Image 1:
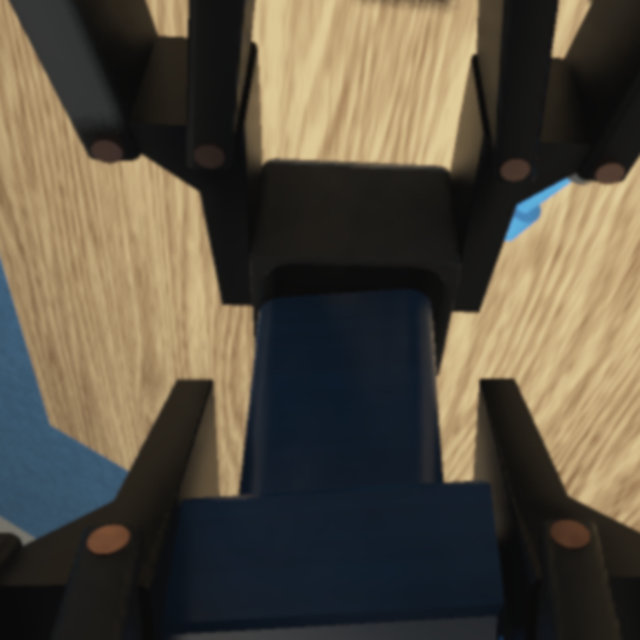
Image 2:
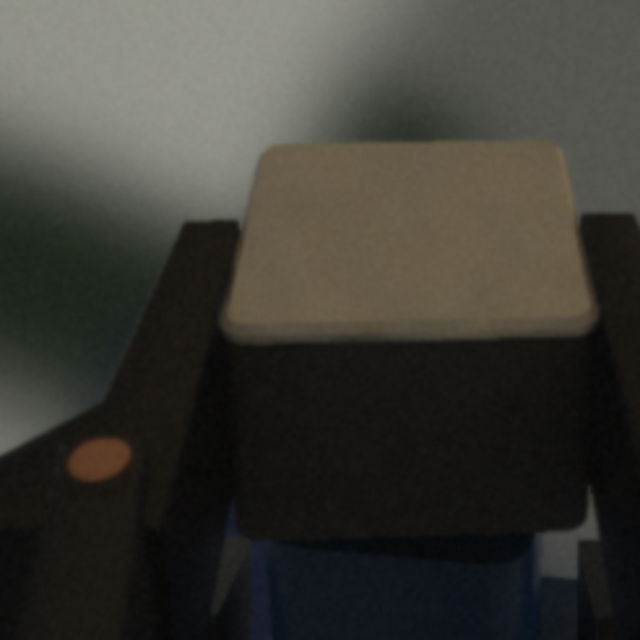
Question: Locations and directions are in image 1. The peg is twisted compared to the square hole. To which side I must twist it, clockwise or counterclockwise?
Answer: Clockwise
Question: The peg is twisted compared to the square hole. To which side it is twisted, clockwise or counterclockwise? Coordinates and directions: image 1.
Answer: Counterclockwise
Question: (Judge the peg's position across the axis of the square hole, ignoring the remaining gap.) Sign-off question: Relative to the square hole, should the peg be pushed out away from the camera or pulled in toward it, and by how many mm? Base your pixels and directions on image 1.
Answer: Out away from the camera, 0.8 mm
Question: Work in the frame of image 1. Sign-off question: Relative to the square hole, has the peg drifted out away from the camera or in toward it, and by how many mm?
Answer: In toward the camera, 0.8 mm
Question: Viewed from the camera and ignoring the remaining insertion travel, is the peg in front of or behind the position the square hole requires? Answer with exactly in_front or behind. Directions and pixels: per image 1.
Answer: in_front
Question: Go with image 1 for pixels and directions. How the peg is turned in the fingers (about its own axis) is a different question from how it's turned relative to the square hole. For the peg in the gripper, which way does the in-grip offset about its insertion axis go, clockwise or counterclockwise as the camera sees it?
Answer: counterclockwise
